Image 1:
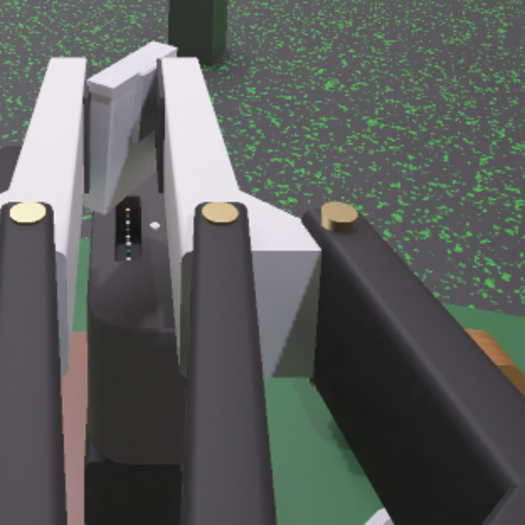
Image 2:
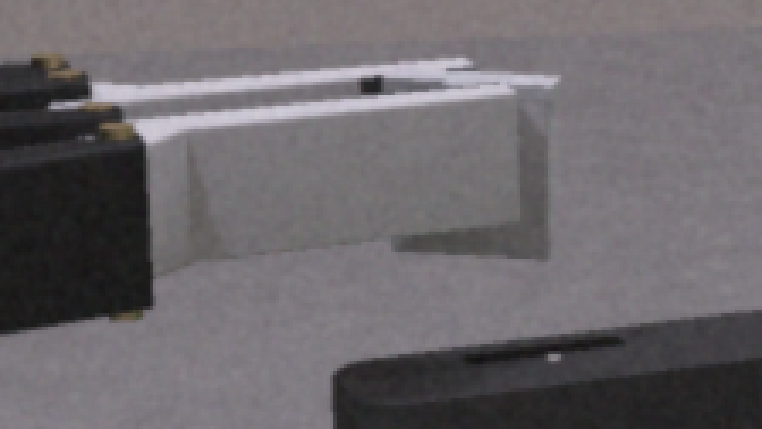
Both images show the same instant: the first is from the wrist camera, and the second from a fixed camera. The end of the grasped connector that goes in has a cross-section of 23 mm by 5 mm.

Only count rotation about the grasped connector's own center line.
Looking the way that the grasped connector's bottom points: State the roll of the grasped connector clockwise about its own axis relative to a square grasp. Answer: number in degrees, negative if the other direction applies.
31
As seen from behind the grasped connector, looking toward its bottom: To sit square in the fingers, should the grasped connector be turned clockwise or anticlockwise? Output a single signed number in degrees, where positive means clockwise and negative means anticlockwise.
-31
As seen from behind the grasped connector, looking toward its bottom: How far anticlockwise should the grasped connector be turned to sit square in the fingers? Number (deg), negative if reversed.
31
